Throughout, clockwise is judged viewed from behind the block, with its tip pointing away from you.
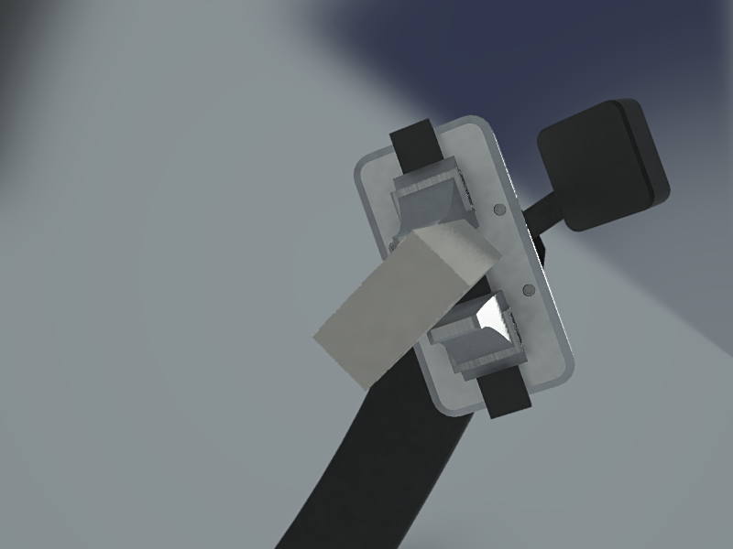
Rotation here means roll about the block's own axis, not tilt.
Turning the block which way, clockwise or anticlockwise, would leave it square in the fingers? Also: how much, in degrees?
Anticlockwise, 26°
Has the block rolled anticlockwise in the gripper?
No
